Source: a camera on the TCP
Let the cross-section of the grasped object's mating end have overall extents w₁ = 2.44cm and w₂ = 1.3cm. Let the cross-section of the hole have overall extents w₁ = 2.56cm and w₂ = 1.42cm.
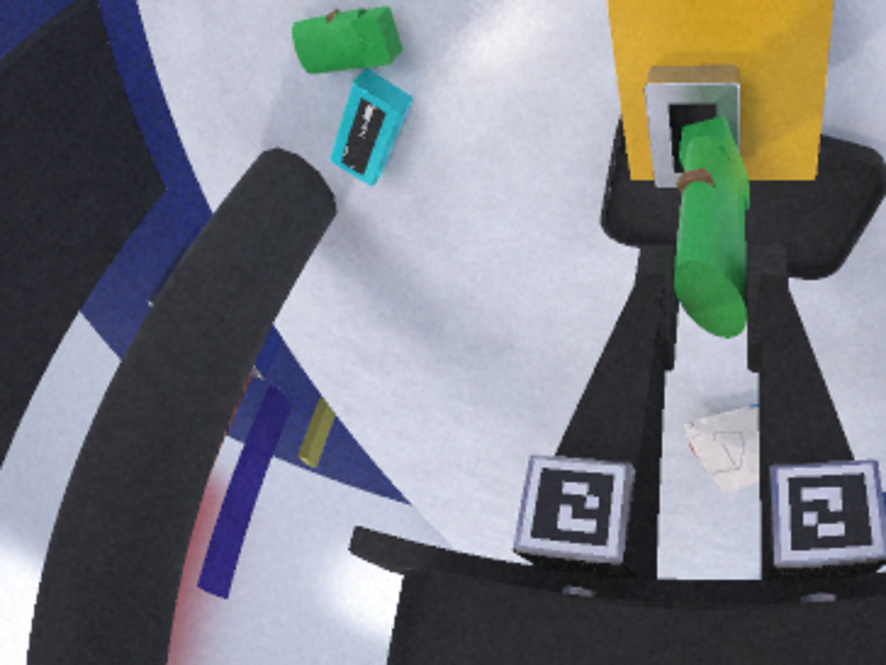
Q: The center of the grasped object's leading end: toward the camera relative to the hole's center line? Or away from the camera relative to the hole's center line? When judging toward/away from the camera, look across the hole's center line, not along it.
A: away
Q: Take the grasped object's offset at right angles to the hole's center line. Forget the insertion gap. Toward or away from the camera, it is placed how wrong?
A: Too far away from the camera
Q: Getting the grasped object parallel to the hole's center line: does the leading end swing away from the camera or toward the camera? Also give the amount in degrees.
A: 0 degrees
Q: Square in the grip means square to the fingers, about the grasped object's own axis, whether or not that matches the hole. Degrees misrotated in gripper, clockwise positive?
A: -17°
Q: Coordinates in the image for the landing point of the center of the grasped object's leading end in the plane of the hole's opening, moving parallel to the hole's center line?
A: [716, 150]
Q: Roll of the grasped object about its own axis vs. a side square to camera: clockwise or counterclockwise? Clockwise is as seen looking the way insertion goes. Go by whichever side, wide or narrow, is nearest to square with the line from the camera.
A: counterclockwise
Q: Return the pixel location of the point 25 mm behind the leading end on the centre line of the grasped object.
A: [714, 206]
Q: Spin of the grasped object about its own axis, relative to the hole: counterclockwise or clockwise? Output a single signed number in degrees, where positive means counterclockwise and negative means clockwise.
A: +17
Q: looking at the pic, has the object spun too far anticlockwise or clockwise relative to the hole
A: anticlockwise
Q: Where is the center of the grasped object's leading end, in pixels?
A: [716, 151]
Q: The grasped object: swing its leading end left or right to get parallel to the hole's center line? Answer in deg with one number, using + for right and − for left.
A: 0
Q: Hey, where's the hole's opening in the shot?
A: [694, 139]
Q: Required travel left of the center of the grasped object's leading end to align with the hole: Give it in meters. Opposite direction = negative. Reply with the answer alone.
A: +0.007
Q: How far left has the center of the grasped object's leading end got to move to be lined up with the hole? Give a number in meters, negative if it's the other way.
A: +0.007
